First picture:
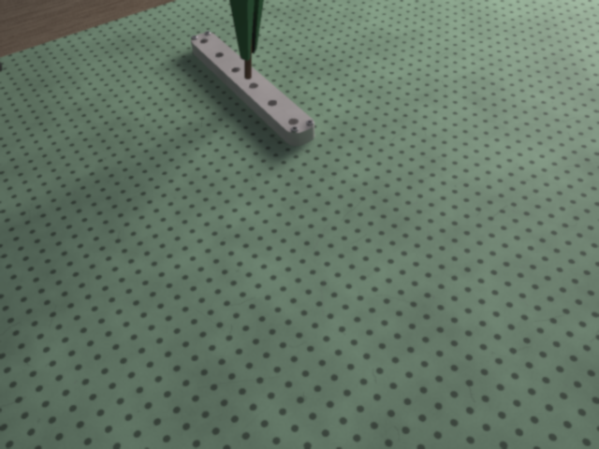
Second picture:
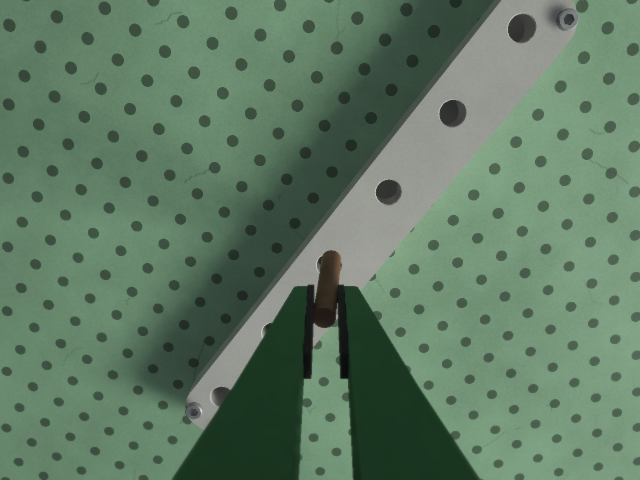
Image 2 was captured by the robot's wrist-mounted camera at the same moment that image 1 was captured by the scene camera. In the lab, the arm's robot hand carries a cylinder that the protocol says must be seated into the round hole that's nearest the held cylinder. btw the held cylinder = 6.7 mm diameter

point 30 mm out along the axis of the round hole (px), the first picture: [249, 56]
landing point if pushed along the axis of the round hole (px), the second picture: [331, 252]
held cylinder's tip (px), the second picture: [331, 258]
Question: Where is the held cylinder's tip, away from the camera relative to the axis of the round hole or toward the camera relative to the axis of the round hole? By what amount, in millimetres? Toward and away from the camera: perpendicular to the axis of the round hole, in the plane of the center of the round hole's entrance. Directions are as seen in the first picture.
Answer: away, 3 mm
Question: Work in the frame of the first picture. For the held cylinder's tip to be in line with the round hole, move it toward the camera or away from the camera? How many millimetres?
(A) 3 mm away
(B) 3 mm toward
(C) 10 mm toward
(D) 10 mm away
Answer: B
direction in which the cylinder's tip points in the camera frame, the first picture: [-0.07, 0.62, 0.78]
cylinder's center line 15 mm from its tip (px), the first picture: [247, 63]
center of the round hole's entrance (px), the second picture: [328, 265]
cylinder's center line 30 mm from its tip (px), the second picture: [326, 301]
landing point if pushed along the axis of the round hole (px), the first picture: [248, 84]
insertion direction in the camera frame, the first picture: [0.05, 0.70, 0.72]
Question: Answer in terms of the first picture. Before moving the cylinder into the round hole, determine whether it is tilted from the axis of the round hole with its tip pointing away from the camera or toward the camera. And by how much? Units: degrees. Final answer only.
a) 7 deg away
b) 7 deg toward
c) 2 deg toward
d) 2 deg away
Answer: a
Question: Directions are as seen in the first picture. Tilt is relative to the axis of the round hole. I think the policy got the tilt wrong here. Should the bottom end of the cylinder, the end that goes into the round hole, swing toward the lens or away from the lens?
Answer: toward
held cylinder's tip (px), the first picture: [247, 77]
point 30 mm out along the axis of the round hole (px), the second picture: [329, 294]
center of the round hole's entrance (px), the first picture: [253, 85]
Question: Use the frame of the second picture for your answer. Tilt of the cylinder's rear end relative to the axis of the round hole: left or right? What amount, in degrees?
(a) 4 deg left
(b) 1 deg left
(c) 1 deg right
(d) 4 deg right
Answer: a
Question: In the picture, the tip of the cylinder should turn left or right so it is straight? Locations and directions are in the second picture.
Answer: left
